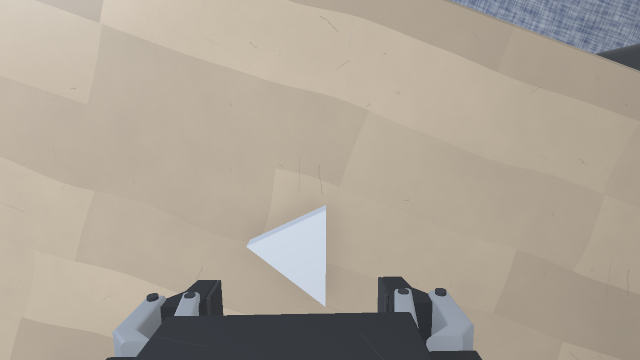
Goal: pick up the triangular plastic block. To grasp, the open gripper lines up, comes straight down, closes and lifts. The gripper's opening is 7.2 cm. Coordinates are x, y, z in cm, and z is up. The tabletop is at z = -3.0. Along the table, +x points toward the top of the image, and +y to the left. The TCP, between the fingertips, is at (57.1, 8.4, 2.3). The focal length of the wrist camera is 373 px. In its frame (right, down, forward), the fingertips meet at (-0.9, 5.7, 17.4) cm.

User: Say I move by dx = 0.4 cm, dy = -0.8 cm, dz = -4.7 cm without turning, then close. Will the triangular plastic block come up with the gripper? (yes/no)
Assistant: no
